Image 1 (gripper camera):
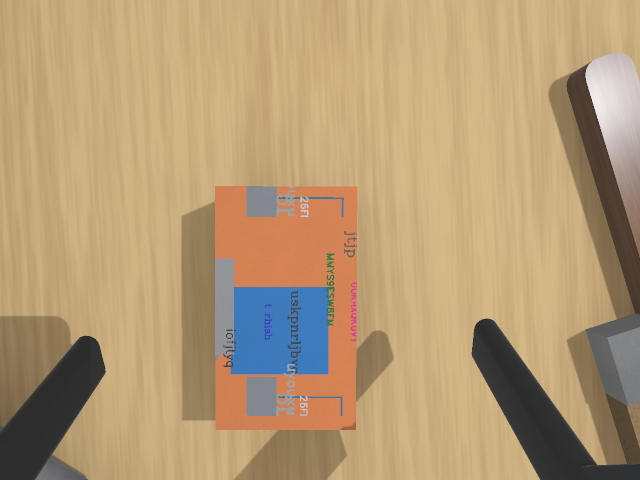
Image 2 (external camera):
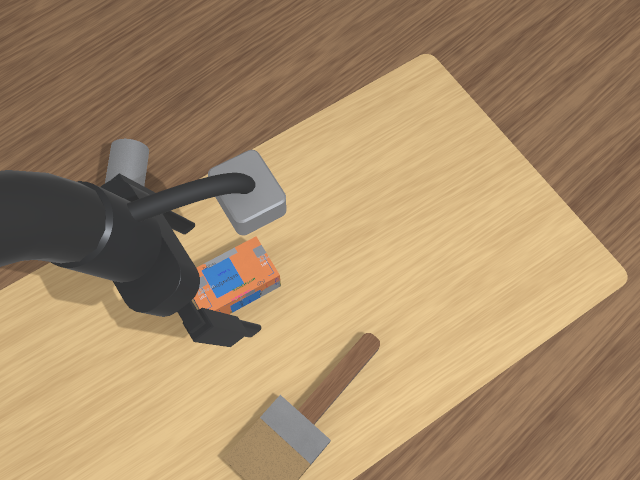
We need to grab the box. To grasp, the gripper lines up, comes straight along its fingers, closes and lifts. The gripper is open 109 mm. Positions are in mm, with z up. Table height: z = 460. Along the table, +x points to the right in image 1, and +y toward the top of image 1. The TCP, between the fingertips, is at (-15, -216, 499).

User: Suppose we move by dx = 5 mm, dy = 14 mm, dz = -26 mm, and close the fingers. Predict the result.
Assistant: It's held firmly, and lifts cleanly.

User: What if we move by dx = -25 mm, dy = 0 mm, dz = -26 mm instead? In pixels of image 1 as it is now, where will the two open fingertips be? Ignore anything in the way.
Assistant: (68, 334) and (376, 320)

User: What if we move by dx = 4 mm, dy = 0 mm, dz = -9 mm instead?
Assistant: (129, 346) and (472, 331)

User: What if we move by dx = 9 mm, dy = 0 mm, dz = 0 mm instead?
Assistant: (133, 354) and (500, 338)

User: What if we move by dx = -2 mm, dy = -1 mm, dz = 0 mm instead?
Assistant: (96, 357) and (463, 341)

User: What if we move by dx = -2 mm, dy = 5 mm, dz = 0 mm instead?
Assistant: (95, 338) and (463, 322)

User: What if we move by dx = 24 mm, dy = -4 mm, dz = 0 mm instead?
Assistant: (186, 367) and (552, 351)
